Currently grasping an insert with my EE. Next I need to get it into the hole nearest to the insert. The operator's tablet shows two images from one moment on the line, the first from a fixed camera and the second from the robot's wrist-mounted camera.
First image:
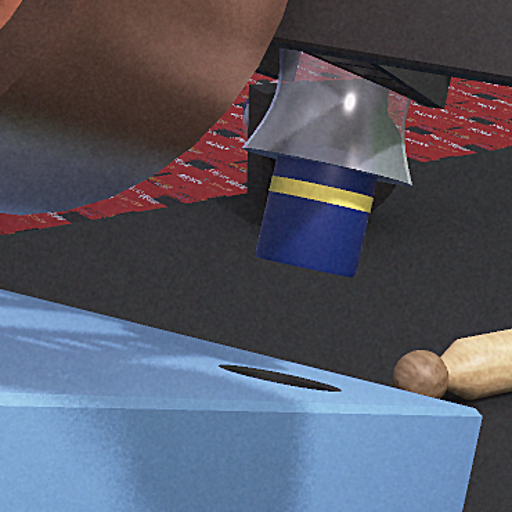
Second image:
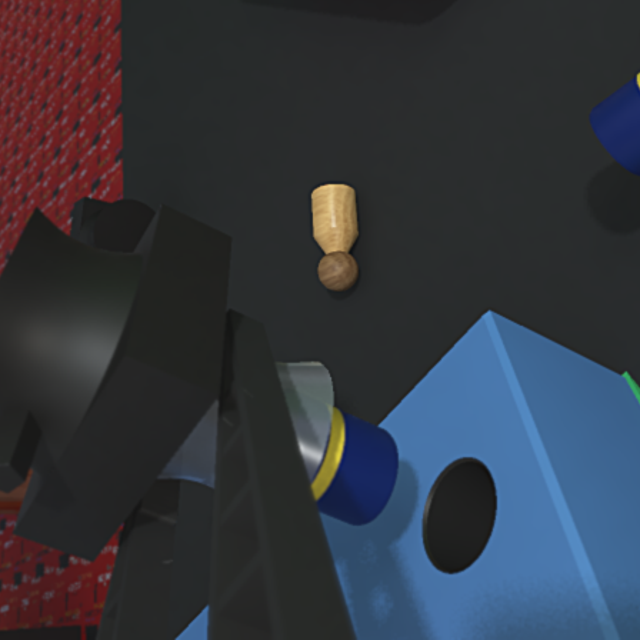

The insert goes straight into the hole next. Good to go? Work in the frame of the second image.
Yes. It's lined up and straight, so slide it straight in.
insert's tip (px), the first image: (305, 267)
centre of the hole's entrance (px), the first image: (280, 378)
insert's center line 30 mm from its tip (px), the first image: (341, 103)
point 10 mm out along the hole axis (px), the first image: (292, 322)
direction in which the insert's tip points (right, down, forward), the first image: [-0.21, 0.97, -0.08]
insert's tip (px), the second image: (370, 477)
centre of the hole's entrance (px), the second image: (457, 513)
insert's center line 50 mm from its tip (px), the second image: (128, 376)
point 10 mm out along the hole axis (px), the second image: (414, 495)
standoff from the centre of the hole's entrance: 20.0 mm
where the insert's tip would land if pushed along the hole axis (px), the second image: (457, 513)
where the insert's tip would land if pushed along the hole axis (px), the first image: (280, 378)
